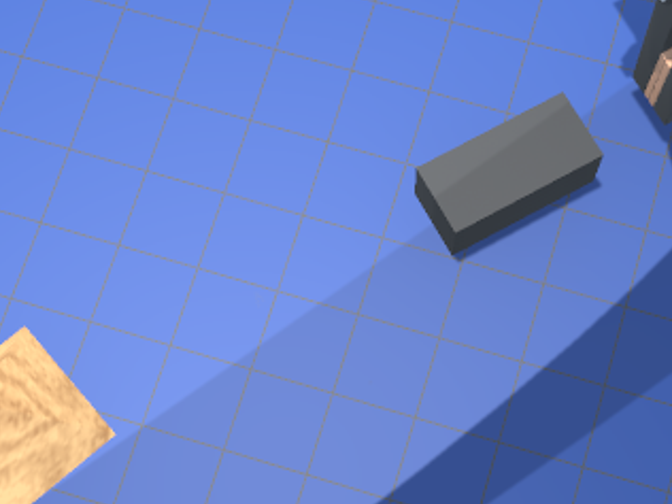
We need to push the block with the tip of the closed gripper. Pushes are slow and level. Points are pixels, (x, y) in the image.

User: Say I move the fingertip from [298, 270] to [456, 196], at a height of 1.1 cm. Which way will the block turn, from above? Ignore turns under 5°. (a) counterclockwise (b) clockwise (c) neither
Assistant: c
